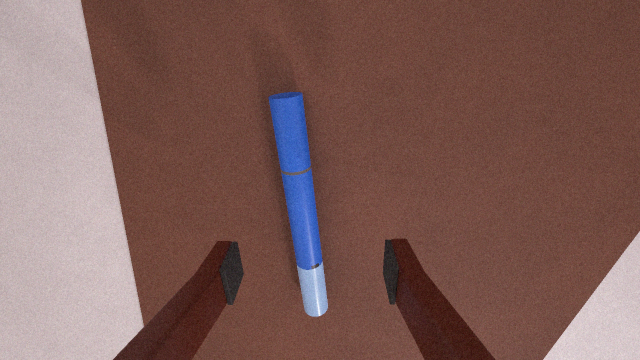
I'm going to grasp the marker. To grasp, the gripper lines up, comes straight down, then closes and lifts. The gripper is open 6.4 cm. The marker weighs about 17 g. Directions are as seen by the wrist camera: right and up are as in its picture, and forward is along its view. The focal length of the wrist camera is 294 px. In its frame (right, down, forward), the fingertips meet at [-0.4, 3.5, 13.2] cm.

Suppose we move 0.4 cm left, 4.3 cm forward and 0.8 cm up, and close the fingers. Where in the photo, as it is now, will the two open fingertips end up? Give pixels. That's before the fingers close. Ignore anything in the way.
[253, 226] and [361, 224]

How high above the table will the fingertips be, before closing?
0.5 cm

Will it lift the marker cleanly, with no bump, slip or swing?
Yes.
